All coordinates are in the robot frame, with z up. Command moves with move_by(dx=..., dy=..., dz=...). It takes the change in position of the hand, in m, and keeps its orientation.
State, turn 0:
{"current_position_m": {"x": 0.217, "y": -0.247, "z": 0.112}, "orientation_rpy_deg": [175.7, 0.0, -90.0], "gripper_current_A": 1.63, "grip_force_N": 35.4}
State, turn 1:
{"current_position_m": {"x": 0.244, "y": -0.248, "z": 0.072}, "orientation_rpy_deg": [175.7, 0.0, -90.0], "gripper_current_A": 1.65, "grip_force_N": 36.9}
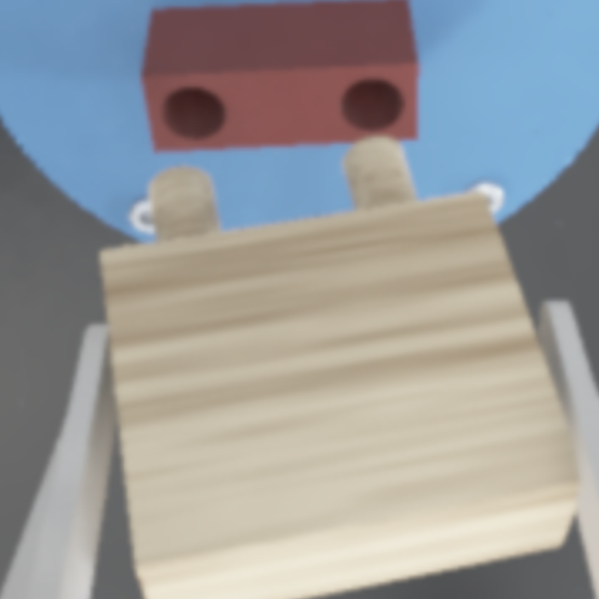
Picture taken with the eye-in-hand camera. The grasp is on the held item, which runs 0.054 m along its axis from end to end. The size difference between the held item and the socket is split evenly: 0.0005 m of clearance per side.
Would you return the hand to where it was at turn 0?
move_by(dx=-0.027, dy=0.001, dz=0.040)
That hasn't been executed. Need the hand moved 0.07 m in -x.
move_by(dx=-0.070, dy=0.000, dz=0.000)
